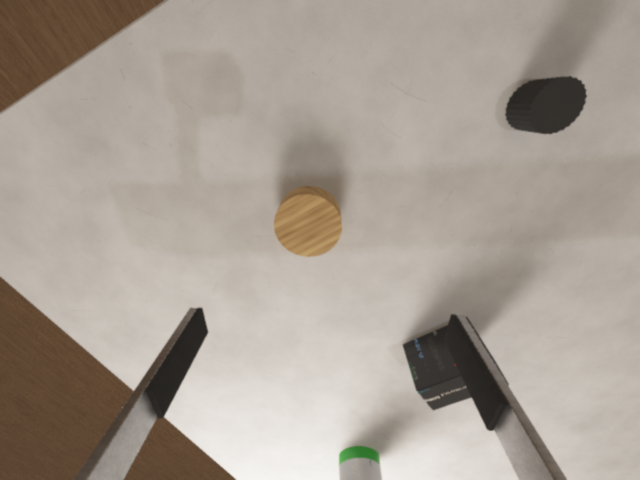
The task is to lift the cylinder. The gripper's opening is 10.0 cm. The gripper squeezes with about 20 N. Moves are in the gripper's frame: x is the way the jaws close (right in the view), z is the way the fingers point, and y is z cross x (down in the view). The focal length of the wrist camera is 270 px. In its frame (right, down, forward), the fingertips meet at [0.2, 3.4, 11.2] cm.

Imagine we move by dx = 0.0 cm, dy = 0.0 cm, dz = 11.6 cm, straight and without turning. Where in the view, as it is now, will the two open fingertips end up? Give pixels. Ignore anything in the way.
[265, 215] and [390, 217]

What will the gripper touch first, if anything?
Nothing

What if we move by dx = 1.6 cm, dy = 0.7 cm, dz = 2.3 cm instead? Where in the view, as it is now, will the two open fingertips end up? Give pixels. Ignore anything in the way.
[257, 298] and [457, 303]

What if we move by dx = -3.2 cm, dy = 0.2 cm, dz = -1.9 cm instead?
[100, 357] and [375, 366]

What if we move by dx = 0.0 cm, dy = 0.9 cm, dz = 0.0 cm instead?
[209, 334] and [442, 341]
